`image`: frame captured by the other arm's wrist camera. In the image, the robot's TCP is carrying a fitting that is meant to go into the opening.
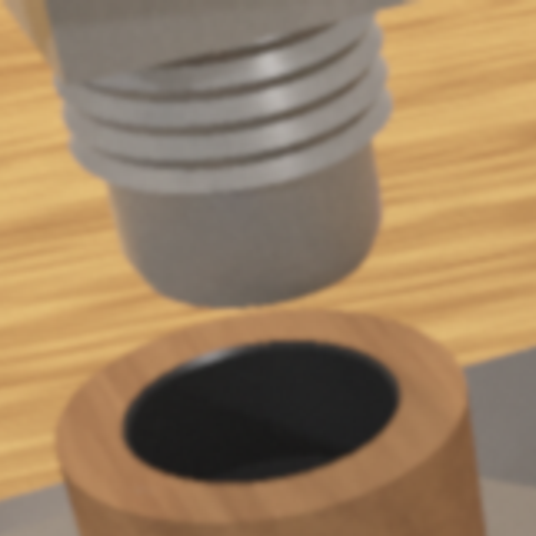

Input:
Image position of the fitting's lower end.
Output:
(257, 253)
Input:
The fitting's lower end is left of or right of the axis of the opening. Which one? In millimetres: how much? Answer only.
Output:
Right, 2.6 mm
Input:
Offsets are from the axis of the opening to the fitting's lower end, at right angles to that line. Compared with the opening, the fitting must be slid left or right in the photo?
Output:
Left
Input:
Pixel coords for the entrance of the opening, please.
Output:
(261, 408)
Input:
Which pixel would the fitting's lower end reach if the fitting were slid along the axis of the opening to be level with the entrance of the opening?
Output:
(276, 351)
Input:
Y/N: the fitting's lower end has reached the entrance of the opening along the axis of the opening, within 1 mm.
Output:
No
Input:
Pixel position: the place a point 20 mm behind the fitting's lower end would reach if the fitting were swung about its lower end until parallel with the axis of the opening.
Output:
(218, 50)
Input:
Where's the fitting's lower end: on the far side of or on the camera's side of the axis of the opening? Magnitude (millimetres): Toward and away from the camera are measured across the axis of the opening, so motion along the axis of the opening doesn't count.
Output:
Far side, 11.0 mm
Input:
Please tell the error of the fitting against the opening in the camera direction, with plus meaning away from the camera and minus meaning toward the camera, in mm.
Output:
+11.0 mm
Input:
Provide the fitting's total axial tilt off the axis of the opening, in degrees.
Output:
0°
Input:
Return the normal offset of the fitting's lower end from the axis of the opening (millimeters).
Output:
11.3 mm
